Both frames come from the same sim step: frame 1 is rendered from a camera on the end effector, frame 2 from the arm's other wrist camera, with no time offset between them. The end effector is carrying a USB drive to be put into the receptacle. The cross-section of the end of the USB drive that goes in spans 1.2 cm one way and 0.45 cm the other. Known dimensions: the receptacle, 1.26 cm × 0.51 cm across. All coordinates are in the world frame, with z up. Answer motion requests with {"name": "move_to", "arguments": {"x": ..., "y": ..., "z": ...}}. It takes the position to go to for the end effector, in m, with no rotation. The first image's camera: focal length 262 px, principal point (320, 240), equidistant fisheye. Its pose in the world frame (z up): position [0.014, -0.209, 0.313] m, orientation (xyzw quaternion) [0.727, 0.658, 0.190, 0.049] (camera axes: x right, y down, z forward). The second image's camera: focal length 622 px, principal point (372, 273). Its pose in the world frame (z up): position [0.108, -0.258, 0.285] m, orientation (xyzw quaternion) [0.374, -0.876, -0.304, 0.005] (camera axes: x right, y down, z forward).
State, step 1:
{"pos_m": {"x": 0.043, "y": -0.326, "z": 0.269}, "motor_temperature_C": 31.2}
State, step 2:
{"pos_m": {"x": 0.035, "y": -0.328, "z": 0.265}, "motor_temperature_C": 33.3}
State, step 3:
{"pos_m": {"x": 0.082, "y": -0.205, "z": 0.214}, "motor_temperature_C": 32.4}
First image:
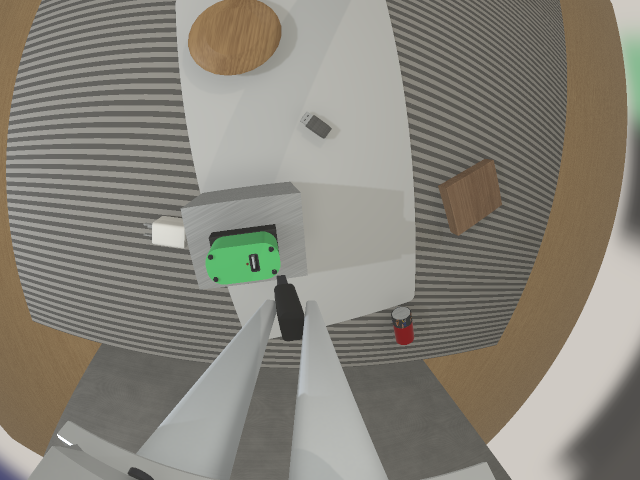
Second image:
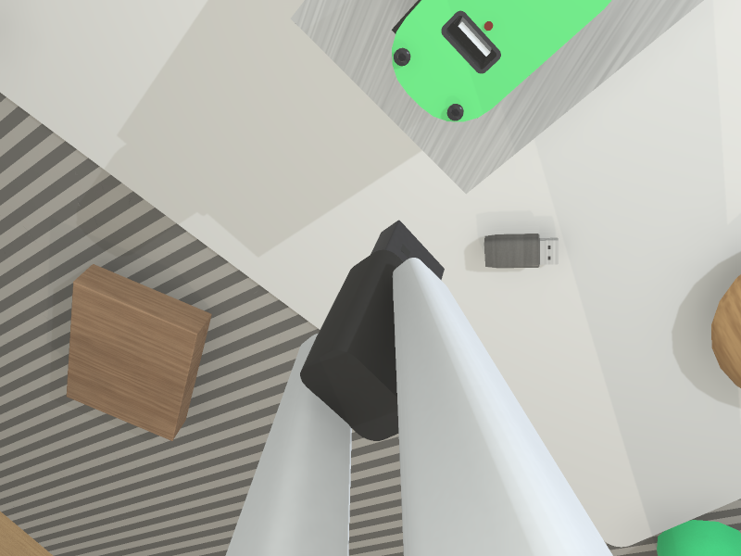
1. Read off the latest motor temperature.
32.4 C

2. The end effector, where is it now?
{"x": 0.082, "y": -0.205, "z": 0.214}

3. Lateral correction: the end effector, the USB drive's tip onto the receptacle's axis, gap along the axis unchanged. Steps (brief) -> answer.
Now at {"x": 0.082, "y": -0.205, "z": 0.214}
Move by {"x": 0.012, "y": -0.017, "z": 0.000}
x: 0.082 + 0.012 = 0.094
y: -0.205 - 0.017 = -0.222
z: 0.214 + 0.000 = 0.214
Answer: {"name": "move_to", "arguments": {"x": 0.094, "y": -0.222, "z": 0.214}}

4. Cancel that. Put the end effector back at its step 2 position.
{"name": "move_to", "arguments": {"x": 0.035, "y": -0.328, "z": 0.265}}

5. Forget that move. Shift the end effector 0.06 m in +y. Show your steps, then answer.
Now at {"x": 0.082, "y": -0.205, "z": 0.214}
Move by {"x": 0.000, "y": 0.060, "z": 0.000}
x: 0.082 + 0.000 = 0.082
y: -0.205 + 0.060 = -0.145
z: 0.214 + 0.000 = 0.214
Answer: {"name": "move_to", "arguments": {"x": 0.082, "y": -0.145, "z": 0.214}}
